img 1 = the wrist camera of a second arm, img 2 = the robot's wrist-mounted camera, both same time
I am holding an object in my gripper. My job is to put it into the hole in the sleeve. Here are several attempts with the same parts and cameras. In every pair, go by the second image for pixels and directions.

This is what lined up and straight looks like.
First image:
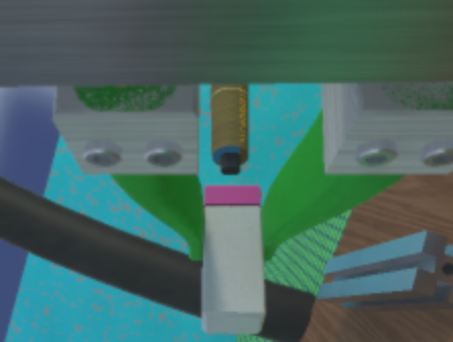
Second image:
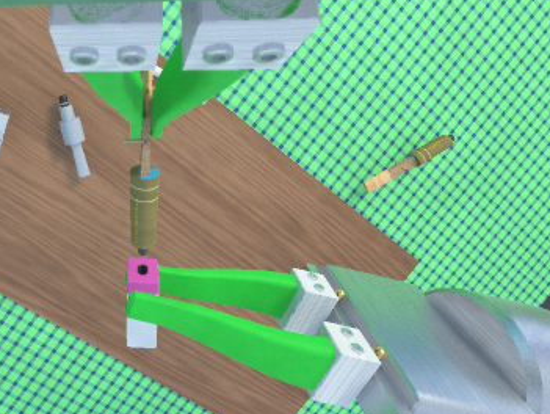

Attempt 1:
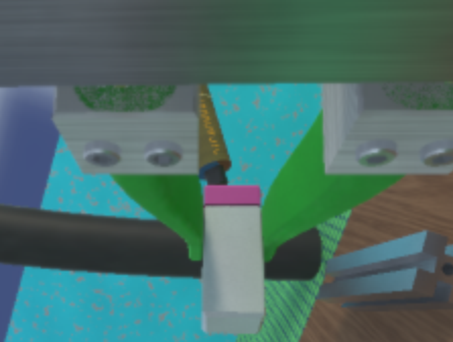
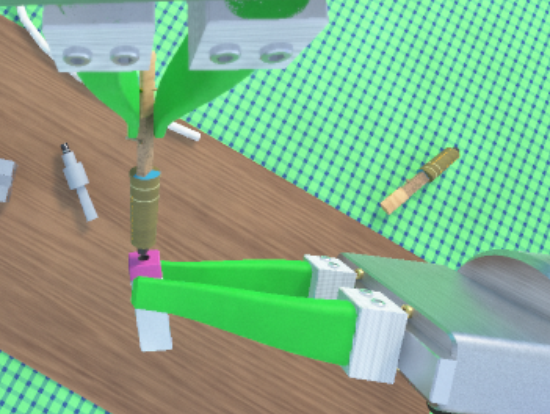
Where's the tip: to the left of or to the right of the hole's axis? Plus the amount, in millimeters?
0 mm

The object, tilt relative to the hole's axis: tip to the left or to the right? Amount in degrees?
Left, 8°

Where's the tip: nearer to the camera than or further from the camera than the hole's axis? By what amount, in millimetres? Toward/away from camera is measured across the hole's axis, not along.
Nearer, 4 mm

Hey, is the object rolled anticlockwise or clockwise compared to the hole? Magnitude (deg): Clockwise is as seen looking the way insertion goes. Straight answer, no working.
Clockwise, 25°
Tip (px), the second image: x=143, y=251
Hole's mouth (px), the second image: x=143, y=257
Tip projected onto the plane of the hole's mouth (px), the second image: x=144, y=260
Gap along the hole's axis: 5 mm

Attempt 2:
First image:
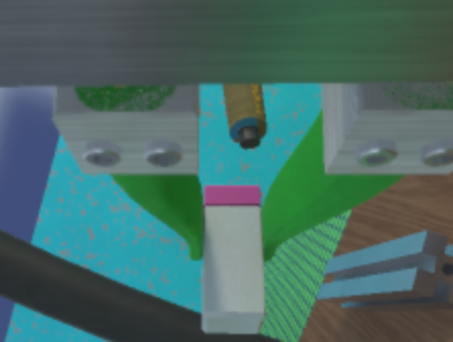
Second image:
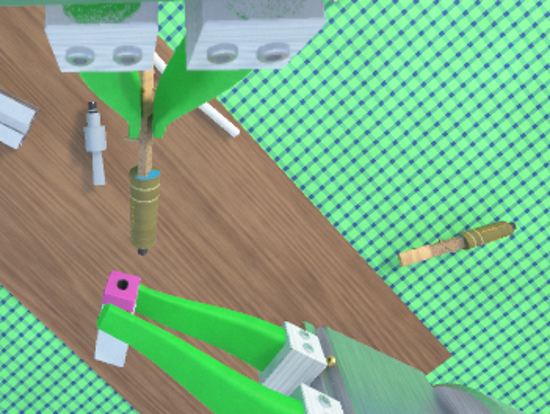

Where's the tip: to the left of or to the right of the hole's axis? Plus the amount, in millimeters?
Right, 7 mm

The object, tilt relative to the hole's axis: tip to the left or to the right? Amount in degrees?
Right, 7°

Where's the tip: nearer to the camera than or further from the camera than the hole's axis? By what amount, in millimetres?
Further, 5 mm

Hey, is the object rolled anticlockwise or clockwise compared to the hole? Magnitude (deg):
Clockwise, 8°
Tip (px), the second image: x=142, y=251
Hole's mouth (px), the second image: x=122, y=284
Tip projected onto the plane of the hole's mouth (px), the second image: x=137, y=279
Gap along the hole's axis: 16 mm
